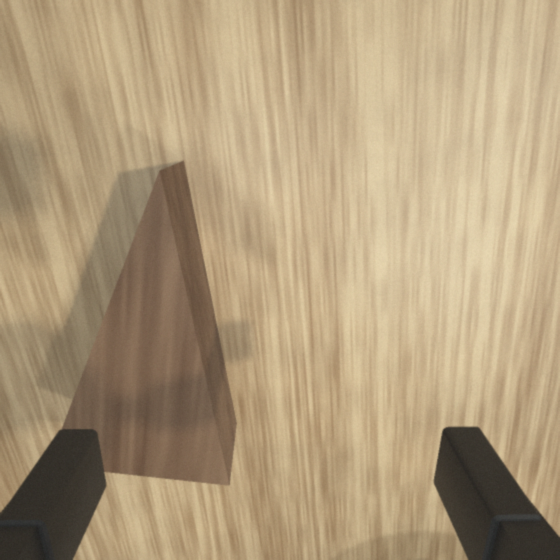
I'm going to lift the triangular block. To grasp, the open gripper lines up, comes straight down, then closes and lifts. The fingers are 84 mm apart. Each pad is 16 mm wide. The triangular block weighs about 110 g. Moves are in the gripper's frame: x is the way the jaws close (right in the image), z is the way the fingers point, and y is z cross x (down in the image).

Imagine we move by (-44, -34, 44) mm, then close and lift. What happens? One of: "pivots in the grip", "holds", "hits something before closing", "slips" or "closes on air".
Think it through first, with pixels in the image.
Open fingertips: (1, 271) and (266, 271)
Their height above the table: 48 mm
Way in: clear.
Between the pads: nothing. They close 8 mm short of it.
Answer: closes on air
